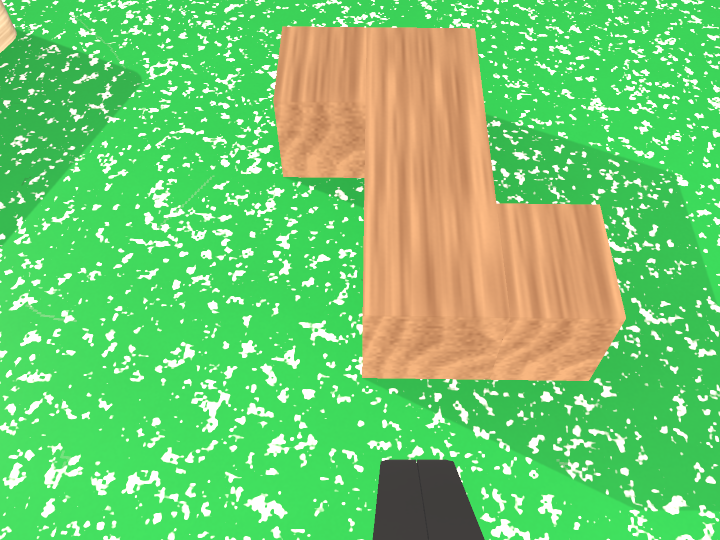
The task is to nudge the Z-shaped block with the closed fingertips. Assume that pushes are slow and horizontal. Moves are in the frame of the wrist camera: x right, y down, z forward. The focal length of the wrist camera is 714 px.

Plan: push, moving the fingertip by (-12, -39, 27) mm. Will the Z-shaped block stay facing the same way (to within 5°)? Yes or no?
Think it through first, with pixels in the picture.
The push goes from (416, 468) to (348, 249).
In the picture, it goes mostly up.
The center of mass is at (423, 189). Projected to the push's height, it's at (423, 180).
The push's line passes left of the center of mass.
Pushing up, left of the center of mass, turns it clockwise.
Answer: No

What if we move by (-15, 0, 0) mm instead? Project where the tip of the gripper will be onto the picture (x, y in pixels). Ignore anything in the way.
(330, 468)

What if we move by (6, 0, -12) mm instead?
(460, 490)

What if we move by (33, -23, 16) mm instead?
(578, 332)

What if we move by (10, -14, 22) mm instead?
(454, 371)
